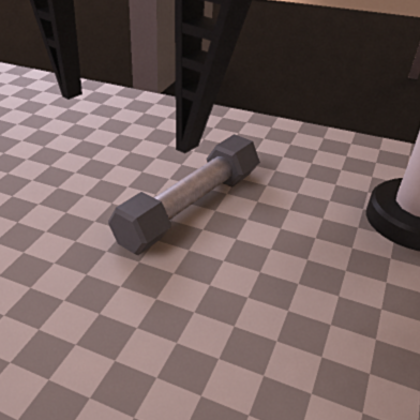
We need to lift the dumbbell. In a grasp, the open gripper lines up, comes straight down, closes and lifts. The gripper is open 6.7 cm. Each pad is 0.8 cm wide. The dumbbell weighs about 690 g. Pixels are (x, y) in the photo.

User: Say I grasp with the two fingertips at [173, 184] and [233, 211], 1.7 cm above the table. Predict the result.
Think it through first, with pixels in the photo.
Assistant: Way in: clear.
The fingers overlap it by 1.5 cm from their tips.
Width at the pads: 2.3 cm
Once gripped, the pads press on it head-on.
Weight: about 690 g
Center of mass: [190, 189], 0.1 cm horizontally from the middle of where it's gripped
The pads can hold that.
Answer: It's held firmly, and lifts cleanly.
